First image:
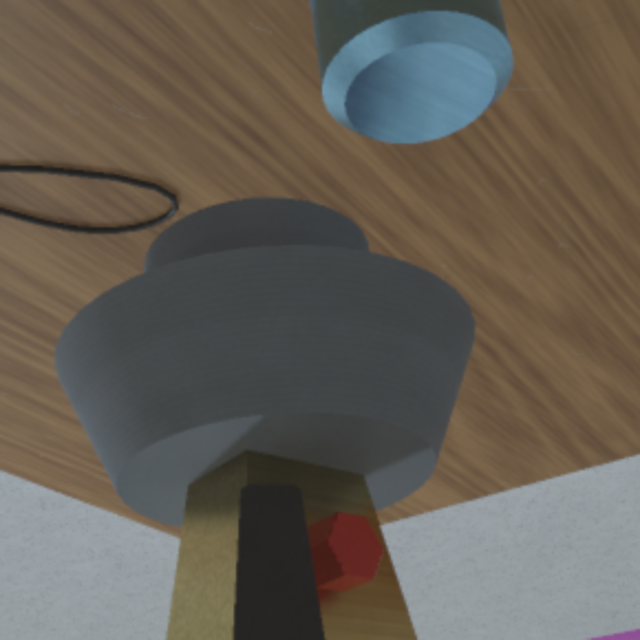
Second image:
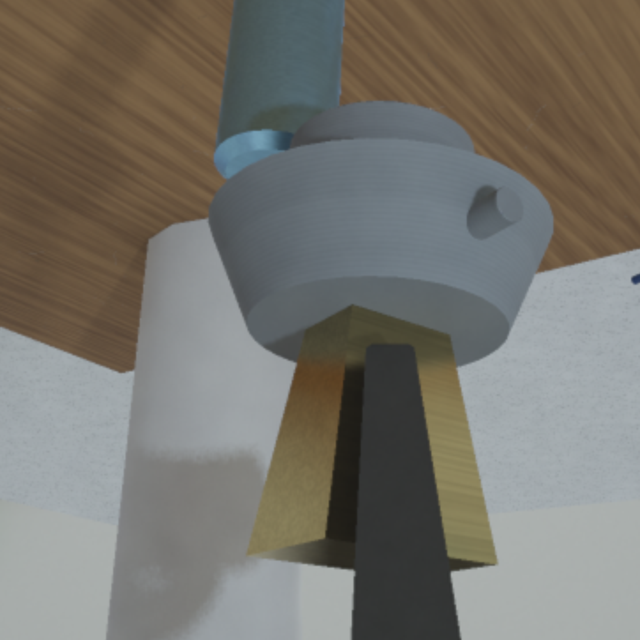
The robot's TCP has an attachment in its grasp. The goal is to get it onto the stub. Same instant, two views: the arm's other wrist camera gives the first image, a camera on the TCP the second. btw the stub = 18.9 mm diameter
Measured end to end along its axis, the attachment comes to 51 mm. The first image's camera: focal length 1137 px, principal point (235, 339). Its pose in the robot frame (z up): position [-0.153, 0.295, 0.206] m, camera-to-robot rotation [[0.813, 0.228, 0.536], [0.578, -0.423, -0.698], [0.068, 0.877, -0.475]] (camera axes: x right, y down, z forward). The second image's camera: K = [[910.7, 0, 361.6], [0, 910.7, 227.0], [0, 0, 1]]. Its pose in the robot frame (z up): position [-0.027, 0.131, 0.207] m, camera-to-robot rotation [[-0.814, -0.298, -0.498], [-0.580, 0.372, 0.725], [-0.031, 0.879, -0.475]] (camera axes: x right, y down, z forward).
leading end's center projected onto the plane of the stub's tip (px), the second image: (382, 111)
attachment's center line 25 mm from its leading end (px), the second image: (377, 329)
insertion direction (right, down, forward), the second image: [0.03, -0.88, 0.48]
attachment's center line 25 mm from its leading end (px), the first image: (275, 476)
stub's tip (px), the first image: (419, 96)
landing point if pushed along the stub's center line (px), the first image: (251, 208)
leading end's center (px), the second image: (381, 154)
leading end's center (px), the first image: (256, 261)
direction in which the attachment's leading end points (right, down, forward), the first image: [-0.07, -0.88, 0.48]
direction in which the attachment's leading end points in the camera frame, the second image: [0.03, -0.88, 0.48]
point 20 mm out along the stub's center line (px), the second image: (263, 294)

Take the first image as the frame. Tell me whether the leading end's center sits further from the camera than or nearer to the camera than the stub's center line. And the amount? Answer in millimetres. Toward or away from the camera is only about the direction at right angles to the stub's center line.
further, 14.9 mm

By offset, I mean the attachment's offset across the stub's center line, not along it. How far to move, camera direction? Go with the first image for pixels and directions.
14.9 mm toward the camera.
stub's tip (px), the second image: (274, 175)

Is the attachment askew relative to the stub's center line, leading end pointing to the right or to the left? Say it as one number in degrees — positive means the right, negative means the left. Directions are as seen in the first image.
0
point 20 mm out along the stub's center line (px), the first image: (451, 267)
